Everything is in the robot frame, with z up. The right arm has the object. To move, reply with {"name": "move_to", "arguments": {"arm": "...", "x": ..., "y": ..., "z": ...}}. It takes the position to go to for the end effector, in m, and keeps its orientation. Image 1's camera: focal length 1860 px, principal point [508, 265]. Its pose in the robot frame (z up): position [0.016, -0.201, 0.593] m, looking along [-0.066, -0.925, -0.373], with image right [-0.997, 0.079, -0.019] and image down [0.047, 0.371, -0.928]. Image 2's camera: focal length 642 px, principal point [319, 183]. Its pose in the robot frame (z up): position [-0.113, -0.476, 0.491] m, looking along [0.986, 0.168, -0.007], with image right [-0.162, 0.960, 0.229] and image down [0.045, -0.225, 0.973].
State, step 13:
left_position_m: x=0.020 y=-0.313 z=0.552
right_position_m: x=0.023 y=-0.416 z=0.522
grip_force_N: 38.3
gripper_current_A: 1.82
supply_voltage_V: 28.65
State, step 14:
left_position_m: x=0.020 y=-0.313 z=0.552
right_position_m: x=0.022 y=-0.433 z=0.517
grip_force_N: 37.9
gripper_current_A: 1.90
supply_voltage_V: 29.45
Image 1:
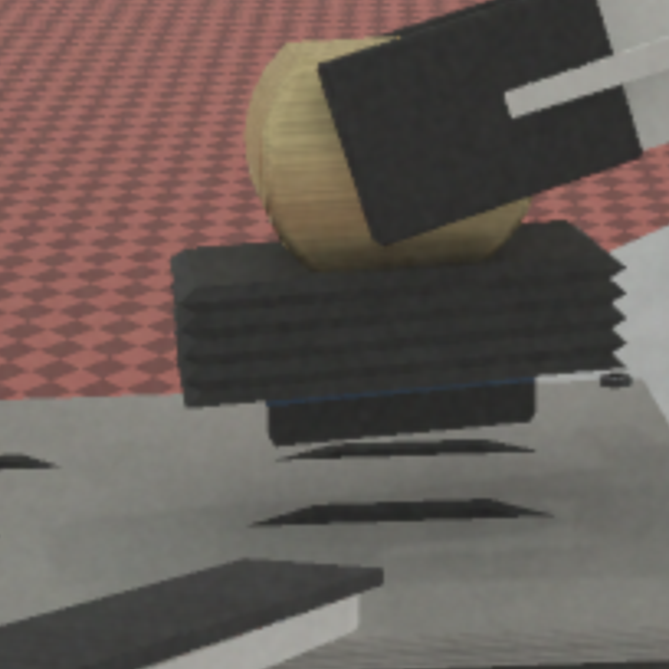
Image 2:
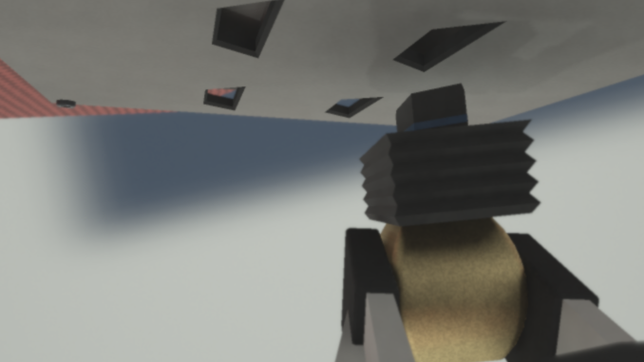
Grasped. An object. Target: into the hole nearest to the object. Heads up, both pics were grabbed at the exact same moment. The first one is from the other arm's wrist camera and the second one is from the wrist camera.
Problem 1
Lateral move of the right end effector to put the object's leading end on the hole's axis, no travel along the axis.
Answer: {"name": "move_to", "arguments": {"arm": "right", "x": 0.022, "y": -0.430, "z": 0.518}}
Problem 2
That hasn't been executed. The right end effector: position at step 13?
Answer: x=0.023 y=-0.416 z=0.522
